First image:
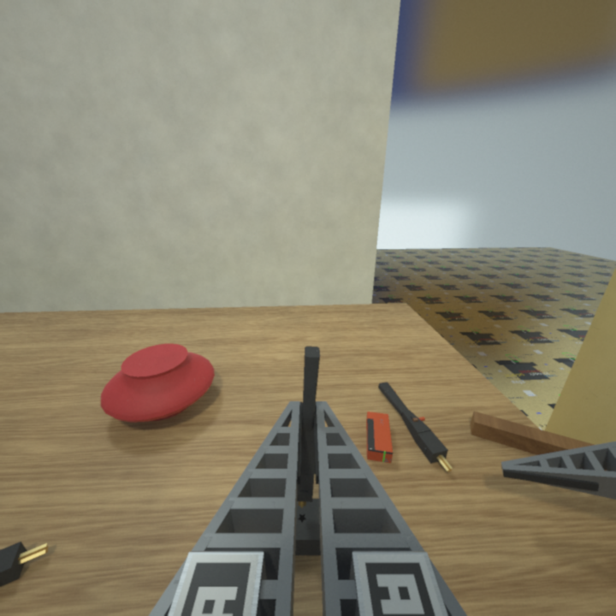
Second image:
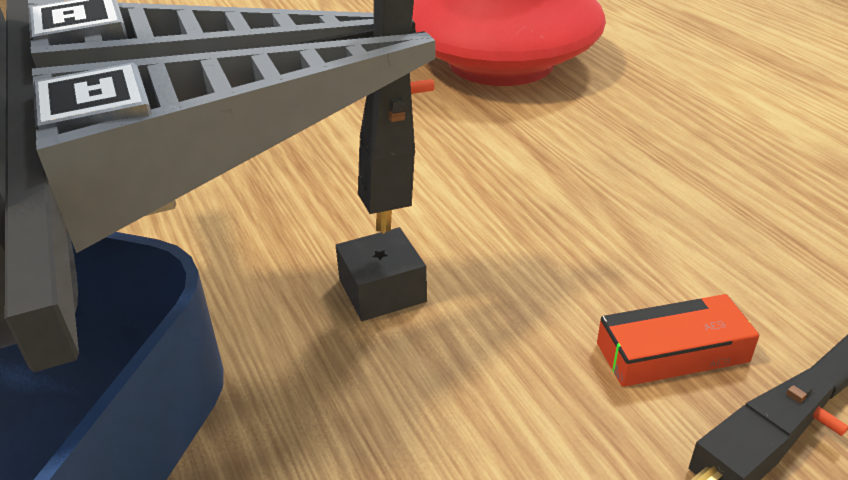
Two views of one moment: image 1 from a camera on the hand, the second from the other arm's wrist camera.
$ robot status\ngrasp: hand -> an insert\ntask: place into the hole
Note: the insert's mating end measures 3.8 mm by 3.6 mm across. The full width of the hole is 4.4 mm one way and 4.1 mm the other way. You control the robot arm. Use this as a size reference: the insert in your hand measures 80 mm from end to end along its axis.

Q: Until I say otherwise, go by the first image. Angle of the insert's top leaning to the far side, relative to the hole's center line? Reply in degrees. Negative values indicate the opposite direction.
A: 4
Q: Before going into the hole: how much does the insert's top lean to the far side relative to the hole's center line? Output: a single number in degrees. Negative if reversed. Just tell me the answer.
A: 4
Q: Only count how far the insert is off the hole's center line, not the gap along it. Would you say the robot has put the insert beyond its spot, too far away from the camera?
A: Yes
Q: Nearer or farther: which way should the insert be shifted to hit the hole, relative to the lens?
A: Nearer
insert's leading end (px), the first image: (301,504)
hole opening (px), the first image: (302,517)
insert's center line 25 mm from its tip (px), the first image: (304,463)
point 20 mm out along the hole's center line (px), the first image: (301,489)
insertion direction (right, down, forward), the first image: [0.00, 0.92, 0.38]
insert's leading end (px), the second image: (383,229)
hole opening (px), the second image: (379,254)
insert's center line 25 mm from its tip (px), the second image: (387,145)
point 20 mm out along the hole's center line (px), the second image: (375,190)
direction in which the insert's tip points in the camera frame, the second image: [-0.07, 0.78, 0.63]
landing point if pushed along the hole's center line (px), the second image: (384,253)
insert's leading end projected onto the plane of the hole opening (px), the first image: (302,514)
